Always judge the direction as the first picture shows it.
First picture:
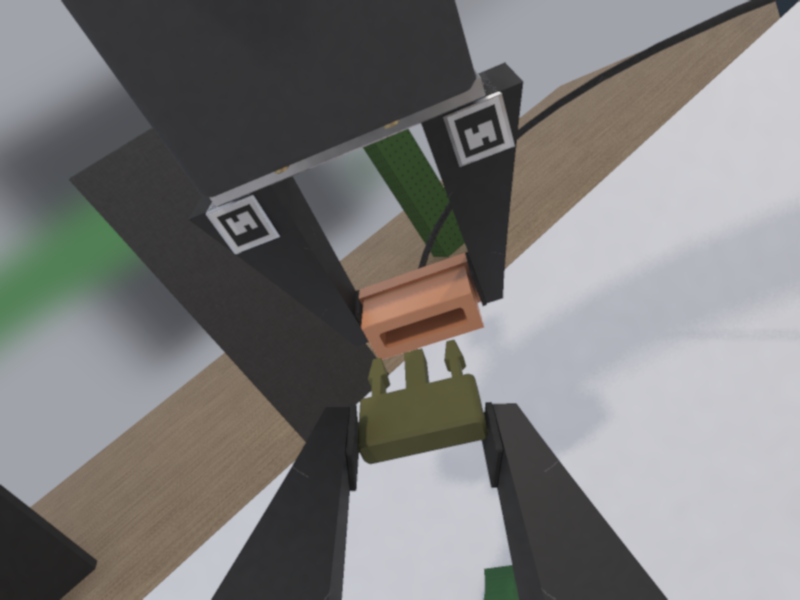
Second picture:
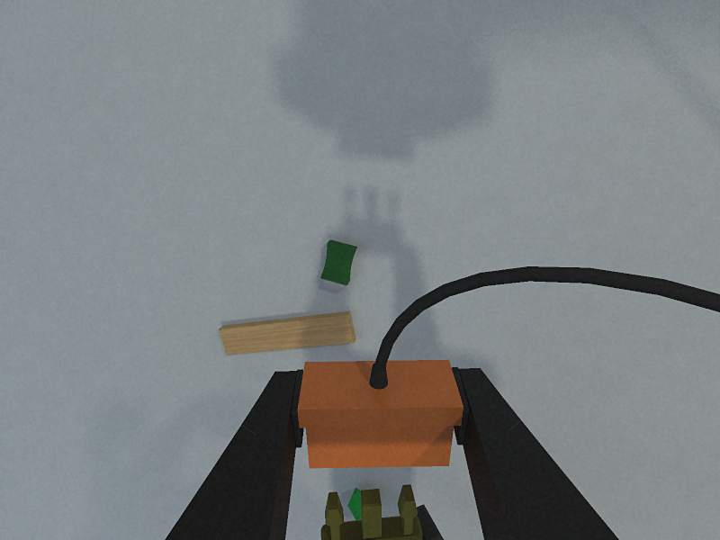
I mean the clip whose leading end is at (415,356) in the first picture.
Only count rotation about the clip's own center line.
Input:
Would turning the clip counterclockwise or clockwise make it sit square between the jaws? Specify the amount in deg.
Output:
16° clockwise

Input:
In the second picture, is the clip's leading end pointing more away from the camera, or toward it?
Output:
toward
